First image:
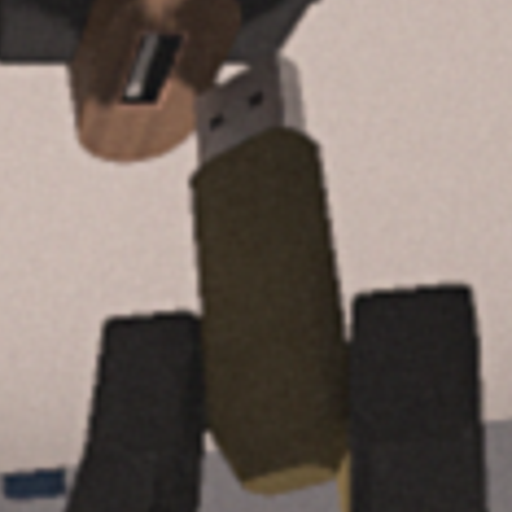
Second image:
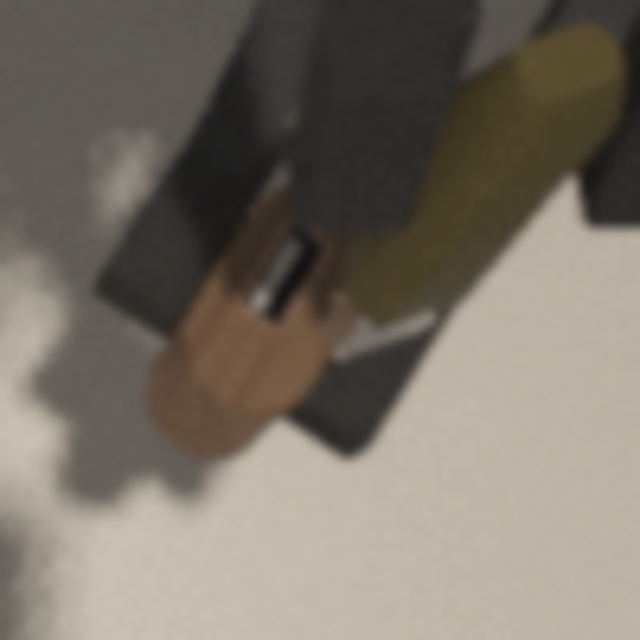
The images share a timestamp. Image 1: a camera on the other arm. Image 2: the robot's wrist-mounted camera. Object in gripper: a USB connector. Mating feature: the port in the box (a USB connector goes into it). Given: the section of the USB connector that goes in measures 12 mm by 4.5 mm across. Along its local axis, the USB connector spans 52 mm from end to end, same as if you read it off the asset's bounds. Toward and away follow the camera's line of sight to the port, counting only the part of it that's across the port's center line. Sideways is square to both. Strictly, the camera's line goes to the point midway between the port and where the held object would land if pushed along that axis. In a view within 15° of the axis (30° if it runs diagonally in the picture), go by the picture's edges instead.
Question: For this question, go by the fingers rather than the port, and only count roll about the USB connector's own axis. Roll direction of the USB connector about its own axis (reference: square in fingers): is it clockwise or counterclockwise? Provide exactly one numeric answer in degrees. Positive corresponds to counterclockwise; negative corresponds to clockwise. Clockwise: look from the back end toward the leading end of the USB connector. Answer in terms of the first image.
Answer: 23

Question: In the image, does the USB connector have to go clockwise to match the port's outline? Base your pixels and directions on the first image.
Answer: No.

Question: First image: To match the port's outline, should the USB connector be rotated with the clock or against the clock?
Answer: against

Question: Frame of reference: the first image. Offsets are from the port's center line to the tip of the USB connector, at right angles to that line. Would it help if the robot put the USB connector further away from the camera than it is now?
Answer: No

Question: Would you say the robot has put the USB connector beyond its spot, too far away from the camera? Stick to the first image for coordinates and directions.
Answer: Yes

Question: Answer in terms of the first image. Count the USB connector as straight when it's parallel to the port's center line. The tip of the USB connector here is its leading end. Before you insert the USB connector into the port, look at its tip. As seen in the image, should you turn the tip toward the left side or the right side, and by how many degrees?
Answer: The left side, 6 degrees

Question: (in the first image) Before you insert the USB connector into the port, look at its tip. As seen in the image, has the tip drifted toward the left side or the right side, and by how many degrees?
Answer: The right side, 6 degrees
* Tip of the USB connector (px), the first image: (243, 81)
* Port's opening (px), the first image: (150, 71)
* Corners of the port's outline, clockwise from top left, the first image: (142, 33), (185, 33), (157, 107), (117, 107)
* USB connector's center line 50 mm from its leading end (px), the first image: (286, 462)
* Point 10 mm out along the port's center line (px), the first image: (163, 134)
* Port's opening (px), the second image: (285, 274)
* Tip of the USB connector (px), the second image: (373, 326)
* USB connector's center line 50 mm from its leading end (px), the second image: (558, 76)
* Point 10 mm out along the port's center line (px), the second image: (319, 232)
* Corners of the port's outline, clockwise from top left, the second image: (292, 221), (329, 246), (278, 329), (240, 303)
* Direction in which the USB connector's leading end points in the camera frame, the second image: [-0.13, 0.23, 0.96]
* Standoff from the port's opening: 1.4 mm
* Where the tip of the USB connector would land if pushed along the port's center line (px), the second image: (368, 332)
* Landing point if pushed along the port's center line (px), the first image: (241, 73)
